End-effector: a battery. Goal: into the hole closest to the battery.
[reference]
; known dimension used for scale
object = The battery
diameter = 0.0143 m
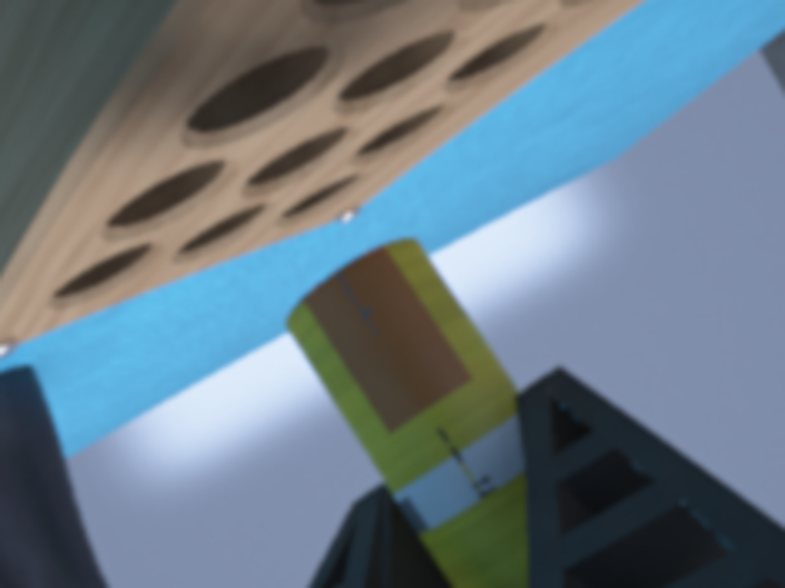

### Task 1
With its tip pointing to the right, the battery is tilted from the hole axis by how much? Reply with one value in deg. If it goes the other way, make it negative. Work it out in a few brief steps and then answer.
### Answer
Tip at (349, 281)
20 mm back along its center line: (473, 468)
If it were straight, that would be at (456, 474)
The difference has a component of 17.6 px to the right
At about 11.21 px/mm, that's 17.6 / 11.21 = 1.6 mm
Its back end leans asin(1.6 / 20) = 5° that way, so its tip points to the left
Answer: -5

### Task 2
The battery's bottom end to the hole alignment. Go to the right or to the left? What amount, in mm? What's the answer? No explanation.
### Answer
1.1 mm right

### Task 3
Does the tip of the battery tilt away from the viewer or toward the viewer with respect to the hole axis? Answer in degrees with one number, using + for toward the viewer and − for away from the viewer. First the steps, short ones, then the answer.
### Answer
If it were straight, the battery would be seen about 85° from end-on
It's seen about 77° from end-on
Its back end leans 85 - 77 = 8° toward the viewer, so its tip points away from the viewer
Answer: -8

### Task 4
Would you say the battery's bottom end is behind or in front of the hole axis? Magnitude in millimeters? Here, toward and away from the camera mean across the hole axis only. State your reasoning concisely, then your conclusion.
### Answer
Tip at (349, 281), hole at (263, 99)
Gap along the axis ≈ 18.7 mm
Pushed straight in, it lands at (254, 107)
Its miss has a component of 2.1 px away from the viewer
Scale that way ≈ 3.39 px/mm
Offset = 2.1 / 3.39 = 0.6 mm
Answer: 0.6 mm behind

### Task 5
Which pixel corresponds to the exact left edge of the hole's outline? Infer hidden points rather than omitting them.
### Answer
(193, 138)

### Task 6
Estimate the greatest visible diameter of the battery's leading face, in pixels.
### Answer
159

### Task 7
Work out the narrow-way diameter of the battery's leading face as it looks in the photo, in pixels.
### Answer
35

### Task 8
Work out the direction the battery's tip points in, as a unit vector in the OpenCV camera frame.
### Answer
[-0.55, -0.83, 0.10]

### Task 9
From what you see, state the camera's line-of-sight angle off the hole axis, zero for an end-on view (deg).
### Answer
71

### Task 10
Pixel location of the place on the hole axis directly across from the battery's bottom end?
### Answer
(360, 274)

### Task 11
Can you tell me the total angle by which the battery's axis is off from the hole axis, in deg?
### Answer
9
